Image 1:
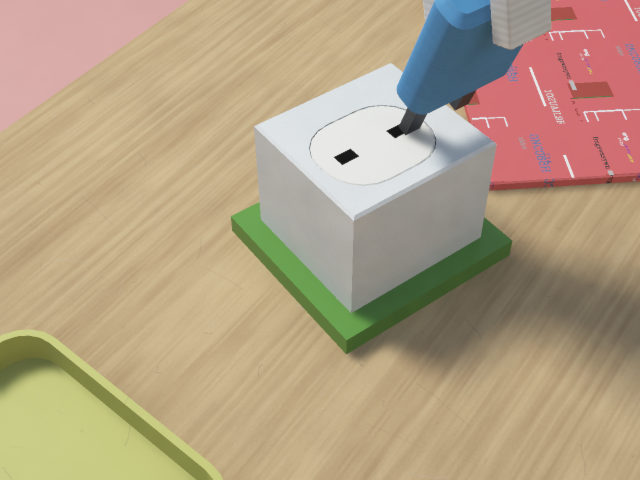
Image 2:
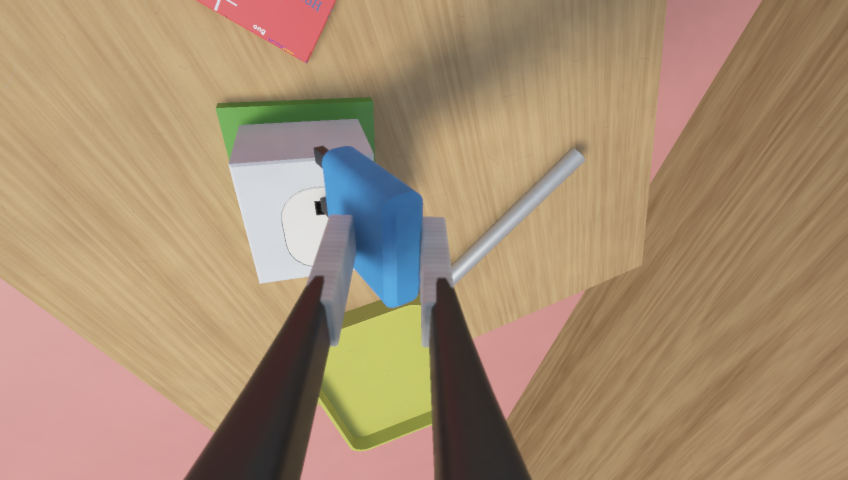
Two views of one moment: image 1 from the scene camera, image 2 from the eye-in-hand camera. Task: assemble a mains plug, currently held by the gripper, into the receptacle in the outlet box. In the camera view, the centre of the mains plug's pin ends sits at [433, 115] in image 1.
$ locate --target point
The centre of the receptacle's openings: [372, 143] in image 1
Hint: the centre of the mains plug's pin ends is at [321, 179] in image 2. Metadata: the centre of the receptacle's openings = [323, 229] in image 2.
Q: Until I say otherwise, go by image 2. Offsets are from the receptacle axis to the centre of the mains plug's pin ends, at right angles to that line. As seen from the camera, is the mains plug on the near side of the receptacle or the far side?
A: near
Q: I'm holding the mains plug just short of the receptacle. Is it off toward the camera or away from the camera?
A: It's off toward the camera.
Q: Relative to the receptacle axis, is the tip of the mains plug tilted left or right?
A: left
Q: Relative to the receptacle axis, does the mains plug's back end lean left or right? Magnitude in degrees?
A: right, 19°
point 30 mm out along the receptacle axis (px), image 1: [376, 69]
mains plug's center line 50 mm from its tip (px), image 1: [484, 18]
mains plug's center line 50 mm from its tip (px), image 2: [383, 236]
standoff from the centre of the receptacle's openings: 1 mm
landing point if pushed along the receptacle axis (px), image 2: [321, 178]
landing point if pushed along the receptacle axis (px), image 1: [433, 117]
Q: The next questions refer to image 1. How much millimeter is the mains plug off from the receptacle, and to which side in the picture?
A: 20 mm to the right
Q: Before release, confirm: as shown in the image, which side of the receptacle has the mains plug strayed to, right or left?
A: Right
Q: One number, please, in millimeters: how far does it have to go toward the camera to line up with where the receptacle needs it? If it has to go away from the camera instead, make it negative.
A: +15 mm
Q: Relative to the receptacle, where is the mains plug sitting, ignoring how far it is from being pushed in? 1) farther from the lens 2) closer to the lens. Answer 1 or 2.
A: 1
